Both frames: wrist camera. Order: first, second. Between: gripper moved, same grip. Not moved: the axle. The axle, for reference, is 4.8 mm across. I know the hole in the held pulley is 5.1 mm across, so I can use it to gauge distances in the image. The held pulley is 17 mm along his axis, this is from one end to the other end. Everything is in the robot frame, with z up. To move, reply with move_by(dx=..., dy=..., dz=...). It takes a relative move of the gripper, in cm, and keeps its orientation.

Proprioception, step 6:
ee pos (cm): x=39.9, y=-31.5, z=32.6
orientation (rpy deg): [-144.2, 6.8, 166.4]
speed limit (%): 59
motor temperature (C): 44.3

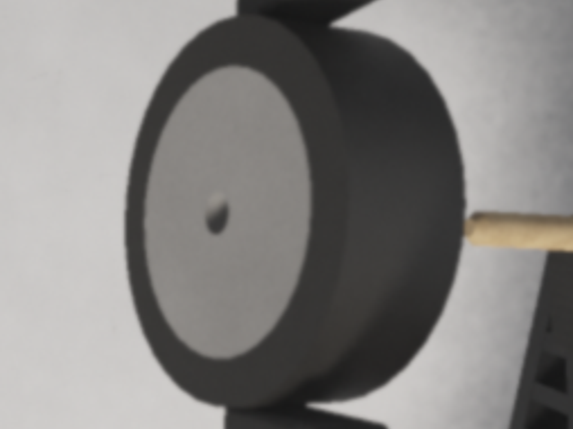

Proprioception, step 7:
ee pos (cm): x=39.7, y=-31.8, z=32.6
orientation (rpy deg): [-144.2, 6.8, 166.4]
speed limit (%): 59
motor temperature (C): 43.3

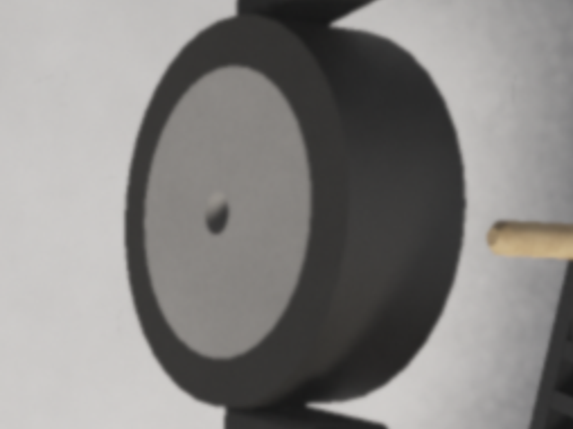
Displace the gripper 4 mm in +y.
move_by(dx=0.0, dy=0.4, dz=0.0)

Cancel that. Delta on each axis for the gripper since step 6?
x=-0.2, y=-0.3, z=0.0
